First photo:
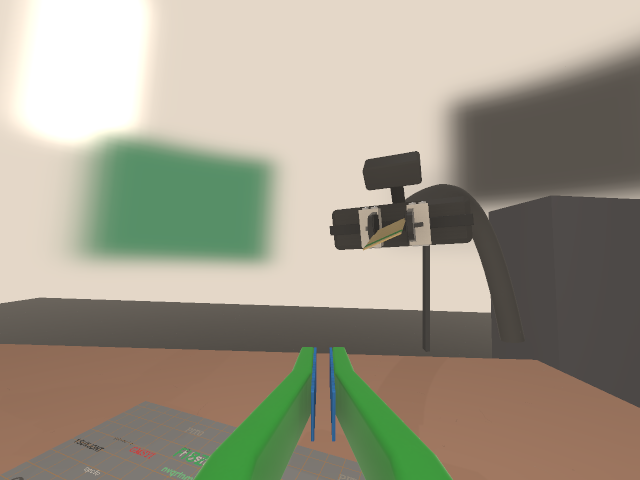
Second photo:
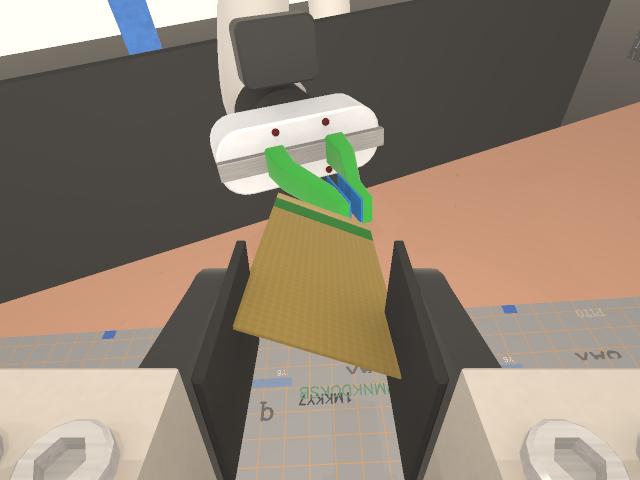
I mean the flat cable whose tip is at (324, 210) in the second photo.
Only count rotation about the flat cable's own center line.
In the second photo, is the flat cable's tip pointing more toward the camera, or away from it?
away

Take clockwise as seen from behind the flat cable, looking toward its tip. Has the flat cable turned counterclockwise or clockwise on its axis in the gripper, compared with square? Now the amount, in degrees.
clockwise, 21°

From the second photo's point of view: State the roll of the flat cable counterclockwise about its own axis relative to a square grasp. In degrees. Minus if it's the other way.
-21

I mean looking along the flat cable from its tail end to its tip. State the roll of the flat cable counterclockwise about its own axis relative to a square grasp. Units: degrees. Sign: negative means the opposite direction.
-21

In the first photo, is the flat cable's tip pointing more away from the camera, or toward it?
toward
